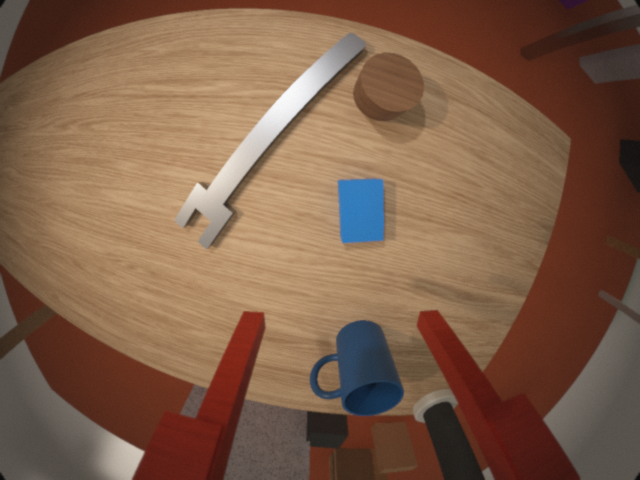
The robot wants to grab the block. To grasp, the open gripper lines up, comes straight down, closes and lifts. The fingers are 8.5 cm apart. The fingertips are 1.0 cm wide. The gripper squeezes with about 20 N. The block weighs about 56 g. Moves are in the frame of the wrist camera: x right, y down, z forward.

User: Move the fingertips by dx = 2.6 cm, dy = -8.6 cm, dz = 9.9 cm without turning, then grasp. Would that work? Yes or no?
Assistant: No
